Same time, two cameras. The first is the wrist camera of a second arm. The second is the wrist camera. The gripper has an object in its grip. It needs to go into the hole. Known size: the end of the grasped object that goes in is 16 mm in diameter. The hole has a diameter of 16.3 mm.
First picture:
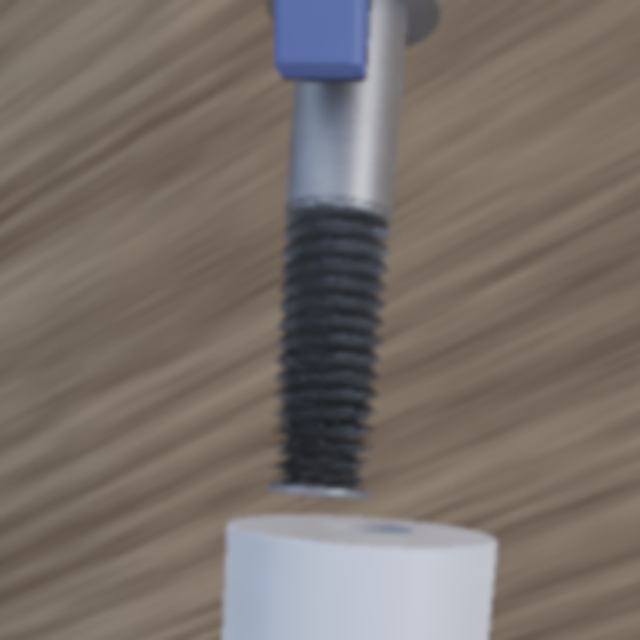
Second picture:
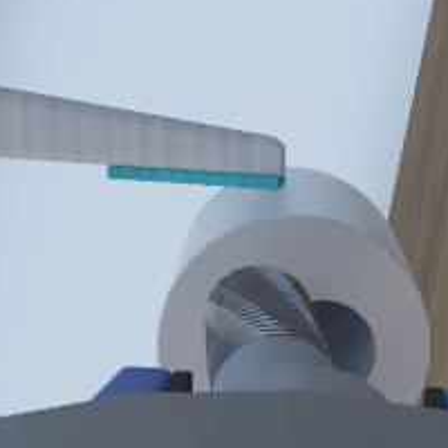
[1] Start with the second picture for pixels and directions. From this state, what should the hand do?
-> Swing the object's rear end 4° to the left, pivoting on its leading end. Move the object 9.2 mm to the right and 7.4 mm toward the bottom of the picture. Then push it straight in.
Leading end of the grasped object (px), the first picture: (318, 495)
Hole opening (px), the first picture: (364, 527)
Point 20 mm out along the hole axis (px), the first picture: (373, 400)
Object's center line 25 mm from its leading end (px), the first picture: (330, 324)
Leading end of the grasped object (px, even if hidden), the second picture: (258, 315)
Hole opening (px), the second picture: (323, 351)
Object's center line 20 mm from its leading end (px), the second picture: (267, 352)
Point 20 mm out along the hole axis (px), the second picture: (328, 389)
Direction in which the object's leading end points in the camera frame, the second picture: [-0.25, -0.29, 0.92]
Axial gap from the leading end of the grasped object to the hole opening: 5.3 mm
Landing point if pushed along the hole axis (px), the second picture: (259, 307)
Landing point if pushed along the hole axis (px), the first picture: (316, 530)
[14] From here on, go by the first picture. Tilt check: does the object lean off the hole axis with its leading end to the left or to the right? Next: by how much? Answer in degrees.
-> 1° left
